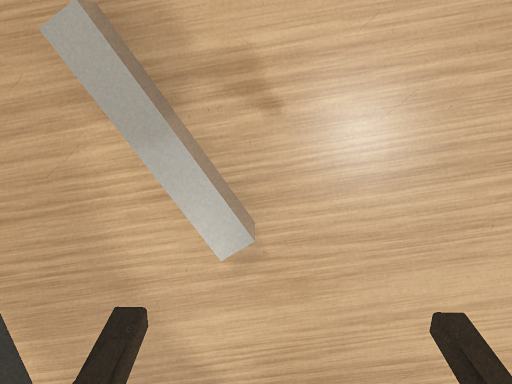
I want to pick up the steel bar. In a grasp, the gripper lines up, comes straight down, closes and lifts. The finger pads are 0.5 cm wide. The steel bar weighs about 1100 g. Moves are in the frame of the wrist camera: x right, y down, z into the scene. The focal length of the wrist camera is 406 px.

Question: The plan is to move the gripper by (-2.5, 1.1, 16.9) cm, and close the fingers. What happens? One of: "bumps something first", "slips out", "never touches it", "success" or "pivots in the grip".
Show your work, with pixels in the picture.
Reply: Open fingertips: (176, 260) and (293, 262)
Their height above the table: 1.2 cm
Way in: clear.
Between the pads: nothing. They close 0.7 cm to the side of it.
Answer: never touches it
